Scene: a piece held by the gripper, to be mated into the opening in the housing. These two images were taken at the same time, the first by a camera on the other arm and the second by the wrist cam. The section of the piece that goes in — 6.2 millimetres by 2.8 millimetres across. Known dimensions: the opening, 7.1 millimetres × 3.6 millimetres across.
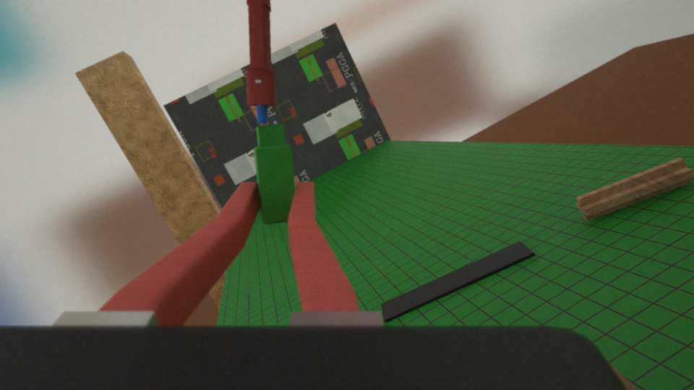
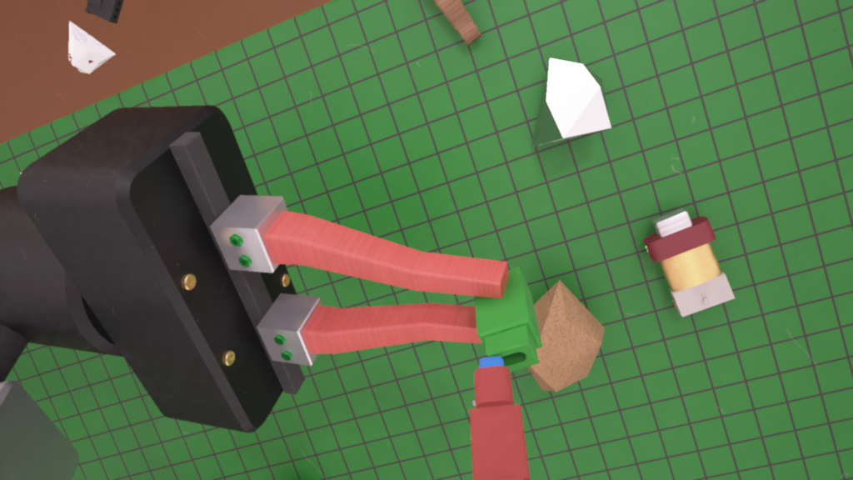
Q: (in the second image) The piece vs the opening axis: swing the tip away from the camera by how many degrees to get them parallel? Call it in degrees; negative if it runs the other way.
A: 4

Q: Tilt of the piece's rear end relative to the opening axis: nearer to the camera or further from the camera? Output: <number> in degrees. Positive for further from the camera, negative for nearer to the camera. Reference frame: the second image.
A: 4

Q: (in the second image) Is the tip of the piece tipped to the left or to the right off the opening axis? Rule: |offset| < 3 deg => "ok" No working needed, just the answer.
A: ok

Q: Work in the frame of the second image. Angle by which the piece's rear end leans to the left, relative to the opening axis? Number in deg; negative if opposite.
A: 0

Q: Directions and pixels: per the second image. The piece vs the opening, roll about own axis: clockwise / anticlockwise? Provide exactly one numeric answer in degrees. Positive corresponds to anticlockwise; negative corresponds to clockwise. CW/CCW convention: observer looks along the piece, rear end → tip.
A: -14

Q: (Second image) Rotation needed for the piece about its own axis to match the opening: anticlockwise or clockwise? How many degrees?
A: anticlockwise, 14 deg
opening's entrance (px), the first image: (269, 125)
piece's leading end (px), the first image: (262, 123)
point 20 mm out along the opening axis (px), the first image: (263, 63)
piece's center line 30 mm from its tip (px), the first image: (259, 25)
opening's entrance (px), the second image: (512, 360)
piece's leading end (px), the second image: (491, 360)
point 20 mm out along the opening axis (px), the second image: (521, 420)
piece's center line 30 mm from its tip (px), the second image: (500, 464)
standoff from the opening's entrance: 0.6 mm
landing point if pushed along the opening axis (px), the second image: (490, 359)
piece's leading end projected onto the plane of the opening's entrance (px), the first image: (262, 125)

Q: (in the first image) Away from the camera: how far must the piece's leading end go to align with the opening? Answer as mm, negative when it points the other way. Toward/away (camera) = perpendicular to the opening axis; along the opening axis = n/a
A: 5.3

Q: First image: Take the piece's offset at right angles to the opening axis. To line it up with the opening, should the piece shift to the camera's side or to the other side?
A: the other side

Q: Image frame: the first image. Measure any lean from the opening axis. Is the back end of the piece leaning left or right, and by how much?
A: Right, 4°

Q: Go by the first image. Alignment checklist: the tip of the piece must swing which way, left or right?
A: right
